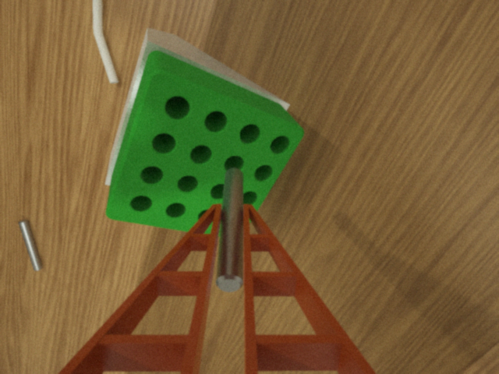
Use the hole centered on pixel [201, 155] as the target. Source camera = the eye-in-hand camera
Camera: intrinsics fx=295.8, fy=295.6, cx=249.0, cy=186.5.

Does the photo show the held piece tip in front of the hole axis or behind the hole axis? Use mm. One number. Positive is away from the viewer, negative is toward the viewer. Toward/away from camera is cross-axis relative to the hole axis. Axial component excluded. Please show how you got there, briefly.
Tip at [234, 174], hole at [201, 155]
Gap along the axis ≈ 21.2 mm
Pushed straight in, it lands at [225, 154]
Its miss has a component of 6.5 px away from the viewer
Scale that way ≈ 1.52 px/mm
Offset = 6.5 / 1.52 = 4.3 mm
Answer: +4.3
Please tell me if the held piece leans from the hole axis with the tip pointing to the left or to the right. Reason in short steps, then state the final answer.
Tip at [234, 174]
50 mm back along its center line: [230, 249]
If it were straight, that would be at [263, 245]
The difference has a component of 31.8 px to the left
At about 2.6 px/mm, that's 31.8 / 2.6 = 12.2 mm
Its tail end leans asin(12.2 / 50) = 14° that way, so its tip points to the right
Answer: right
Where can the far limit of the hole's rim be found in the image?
[204, 163]
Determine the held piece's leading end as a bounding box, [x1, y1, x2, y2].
[227, 168, 241, 180]
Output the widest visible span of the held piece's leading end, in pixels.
14
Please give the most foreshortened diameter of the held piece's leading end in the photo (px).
12
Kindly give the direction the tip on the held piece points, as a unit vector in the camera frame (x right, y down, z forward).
[-0.02, -0.61, 0.79]
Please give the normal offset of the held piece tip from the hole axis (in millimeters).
14.0
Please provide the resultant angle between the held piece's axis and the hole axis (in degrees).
15
